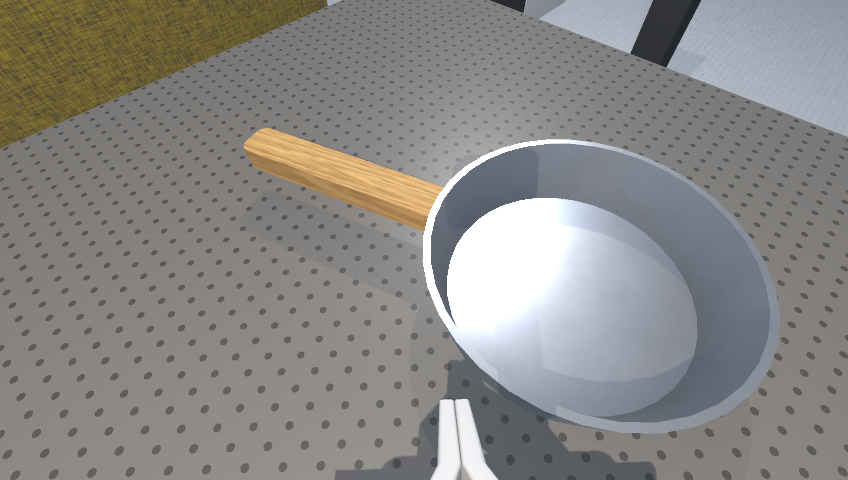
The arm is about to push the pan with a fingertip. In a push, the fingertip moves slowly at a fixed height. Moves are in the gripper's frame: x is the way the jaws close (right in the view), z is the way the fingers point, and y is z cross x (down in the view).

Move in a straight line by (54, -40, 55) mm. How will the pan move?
It slides along with almost no turn.

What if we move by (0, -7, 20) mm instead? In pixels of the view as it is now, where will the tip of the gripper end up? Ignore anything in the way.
(450, 369)

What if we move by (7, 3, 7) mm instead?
(470, 411)

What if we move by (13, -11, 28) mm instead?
(479, 347)
